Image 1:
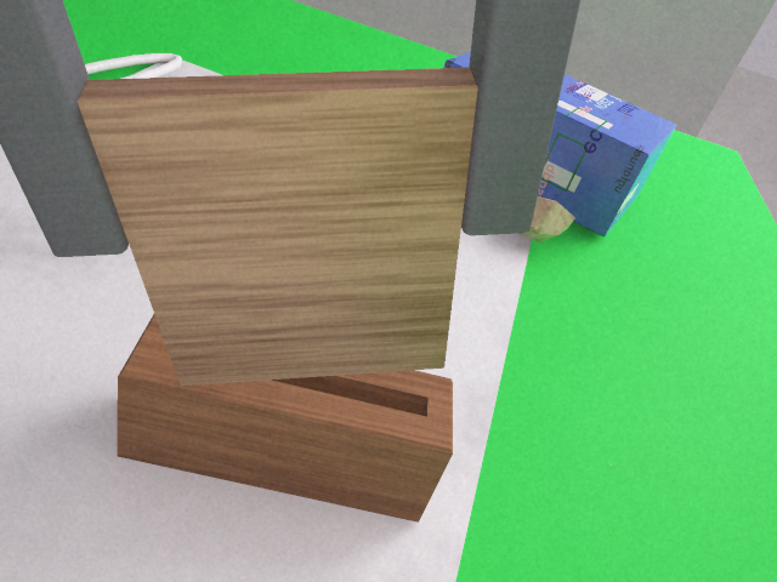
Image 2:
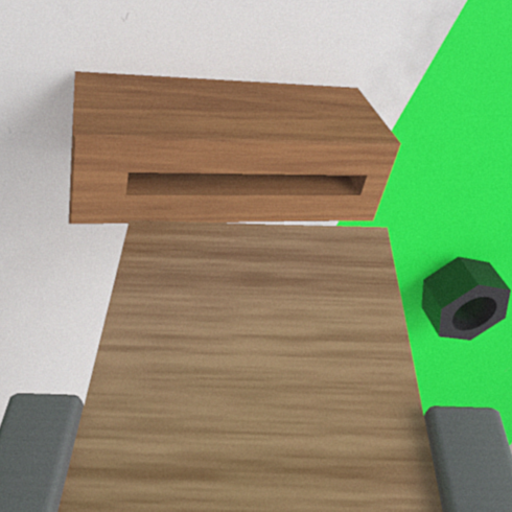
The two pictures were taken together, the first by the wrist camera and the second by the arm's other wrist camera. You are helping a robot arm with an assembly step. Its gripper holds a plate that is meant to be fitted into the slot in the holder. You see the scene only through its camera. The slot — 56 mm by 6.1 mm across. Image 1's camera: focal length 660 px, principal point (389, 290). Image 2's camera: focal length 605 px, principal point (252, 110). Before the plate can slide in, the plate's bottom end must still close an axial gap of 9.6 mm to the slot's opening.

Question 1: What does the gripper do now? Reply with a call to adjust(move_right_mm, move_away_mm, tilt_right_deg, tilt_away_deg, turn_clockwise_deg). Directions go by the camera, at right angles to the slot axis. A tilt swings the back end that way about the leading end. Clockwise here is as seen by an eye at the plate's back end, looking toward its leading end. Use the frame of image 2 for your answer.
adjust(2.4, -4.9, 16, -3, 11)
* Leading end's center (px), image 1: (314, 366)
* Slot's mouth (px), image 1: (310, 379)
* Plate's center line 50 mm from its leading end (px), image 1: (292, 176)
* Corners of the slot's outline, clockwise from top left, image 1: (194, 341), (427, 397), (427, 416), (185, 360)
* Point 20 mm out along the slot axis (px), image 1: (327, 315)
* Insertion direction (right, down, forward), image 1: [-0.25, 0.76, 0.59]
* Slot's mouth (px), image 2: (252, 184)
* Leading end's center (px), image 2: (257, 231)
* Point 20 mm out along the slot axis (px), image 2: (275, 246)
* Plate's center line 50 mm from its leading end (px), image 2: (251, 484)
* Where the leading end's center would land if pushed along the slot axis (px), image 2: (248, 203)
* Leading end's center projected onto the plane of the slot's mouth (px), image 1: (306, 396)
